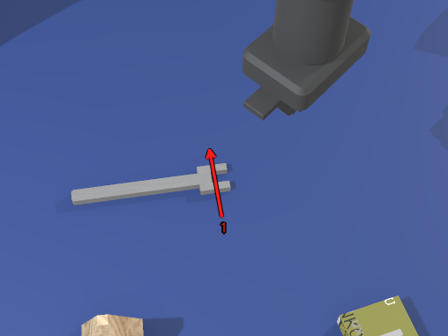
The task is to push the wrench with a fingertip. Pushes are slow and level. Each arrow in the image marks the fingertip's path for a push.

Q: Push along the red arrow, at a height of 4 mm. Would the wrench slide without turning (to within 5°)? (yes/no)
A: no
